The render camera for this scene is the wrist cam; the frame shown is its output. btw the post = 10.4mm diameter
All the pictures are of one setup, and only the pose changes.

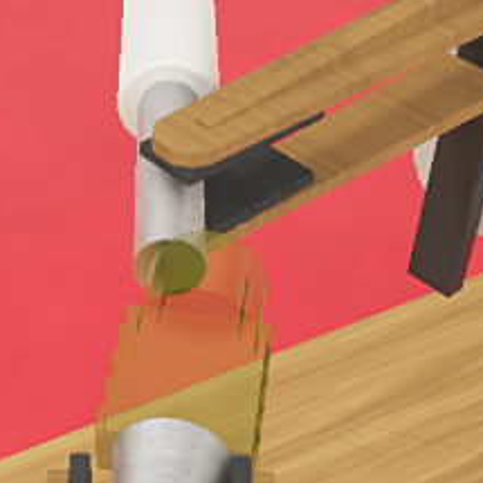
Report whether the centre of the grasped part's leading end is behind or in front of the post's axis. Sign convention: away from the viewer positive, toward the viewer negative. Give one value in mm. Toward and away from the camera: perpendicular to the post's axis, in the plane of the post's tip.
0

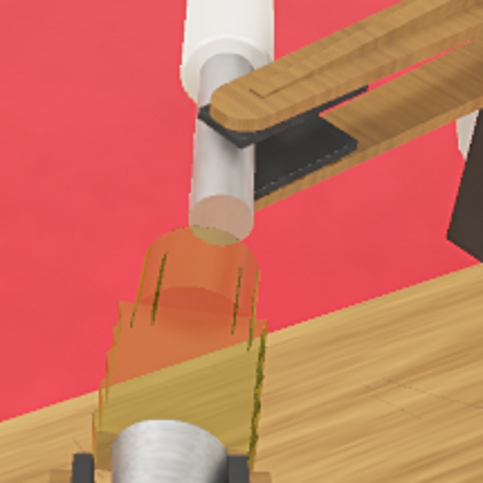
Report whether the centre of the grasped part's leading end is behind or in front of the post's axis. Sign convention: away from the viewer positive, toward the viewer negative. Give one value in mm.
-9

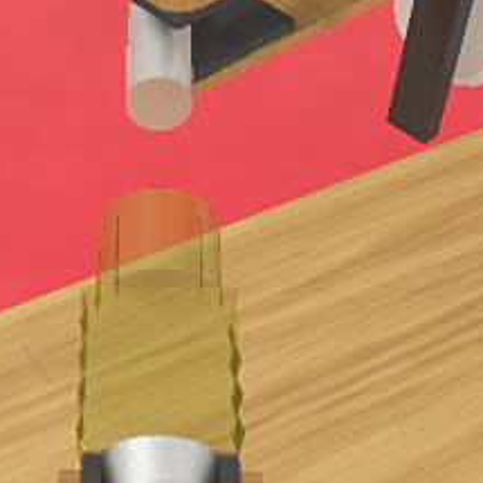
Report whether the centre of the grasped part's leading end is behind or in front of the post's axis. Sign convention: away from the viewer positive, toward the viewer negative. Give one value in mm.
-4

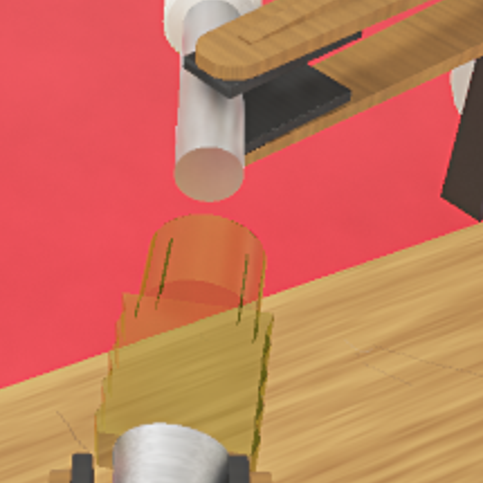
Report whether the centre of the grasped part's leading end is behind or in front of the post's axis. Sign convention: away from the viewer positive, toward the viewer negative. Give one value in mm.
0

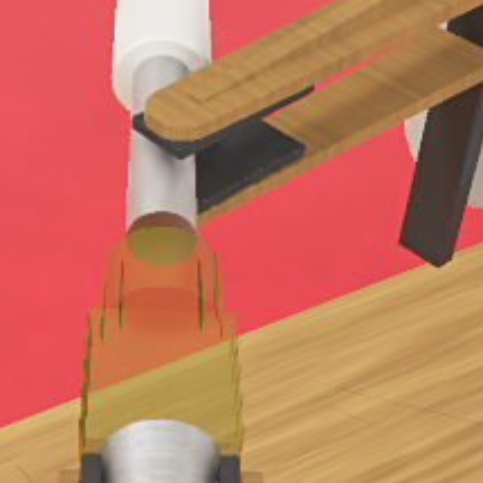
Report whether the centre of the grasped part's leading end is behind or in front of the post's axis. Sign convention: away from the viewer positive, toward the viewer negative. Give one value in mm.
0

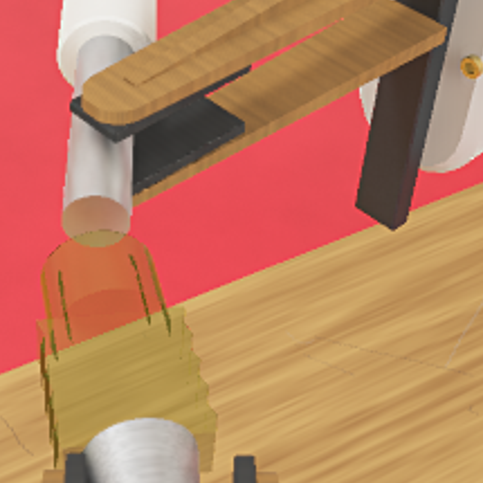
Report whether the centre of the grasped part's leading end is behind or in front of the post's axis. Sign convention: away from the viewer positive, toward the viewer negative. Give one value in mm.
-2

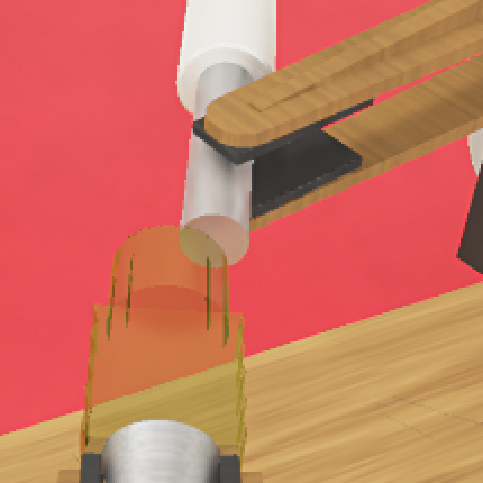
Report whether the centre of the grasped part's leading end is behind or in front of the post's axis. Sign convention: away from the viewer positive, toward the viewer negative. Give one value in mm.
-4

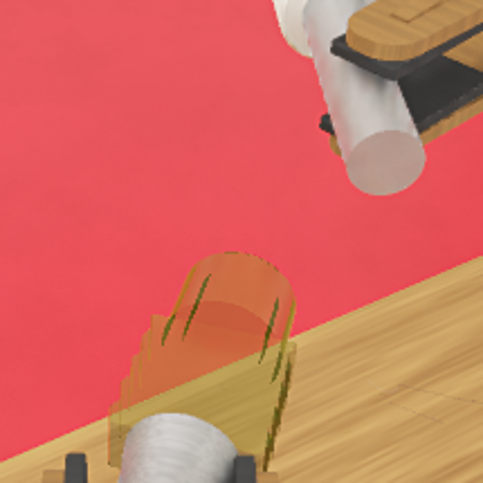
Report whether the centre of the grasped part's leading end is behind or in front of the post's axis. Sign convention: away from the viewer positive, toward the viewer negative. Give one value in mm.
15
